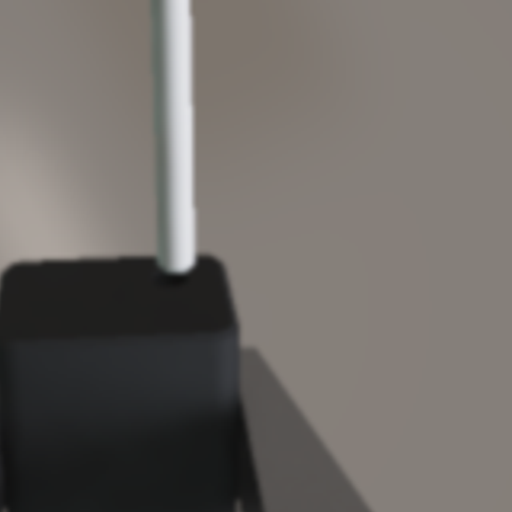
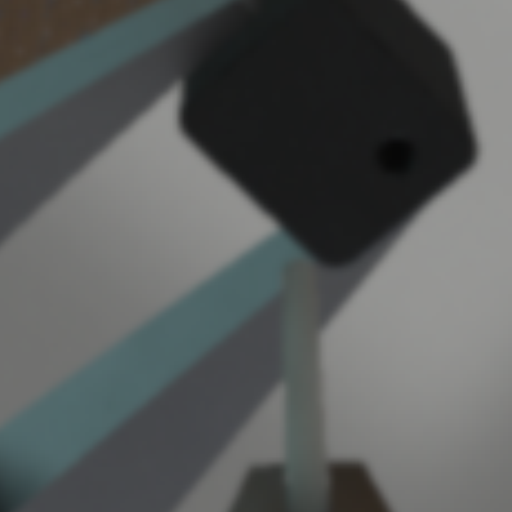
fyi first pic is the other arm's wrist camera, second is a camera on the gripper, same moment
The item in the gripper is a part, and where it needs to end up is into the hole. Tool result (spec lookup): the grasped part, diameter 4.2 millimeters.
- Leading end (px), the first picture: [175, 267]
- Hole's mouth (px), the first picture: [169, 278]
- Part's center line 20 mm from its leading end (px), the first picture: [172, 102]
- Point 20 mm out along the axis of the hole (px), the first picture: [166, 131]
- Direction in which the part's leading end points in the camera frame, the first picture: [0.03, 0.90, 0.43]
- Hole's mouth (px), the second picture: [396, 156]
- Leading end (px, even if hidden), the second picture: [298, 271]
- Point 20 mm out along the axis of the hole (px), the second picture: [408, 229]
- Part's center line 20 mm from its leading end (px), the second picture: [302, 355]
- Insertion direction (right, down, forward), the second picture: [-0.04, -0.56, 0.82]
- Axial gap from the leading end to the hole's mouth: 9 mm
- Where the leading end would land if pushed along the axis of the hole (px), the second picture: [297, 238]
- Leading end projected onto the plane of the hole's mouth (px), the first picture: [176, 334]
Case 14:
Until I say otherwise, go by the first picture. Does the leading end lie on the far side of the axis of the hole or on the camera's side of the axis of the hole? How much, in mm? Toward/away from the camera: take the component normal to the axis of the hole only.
16 mm to the camera's side
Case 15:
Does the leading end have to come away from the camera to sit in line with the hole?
Yes
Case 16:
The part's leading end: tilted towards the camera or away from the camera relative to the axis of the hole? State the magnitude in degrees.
0°
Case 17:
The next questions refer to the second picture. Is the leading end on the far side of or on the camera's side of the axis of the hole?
Far side
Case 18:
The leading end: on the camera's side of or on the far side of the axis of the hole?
Far side
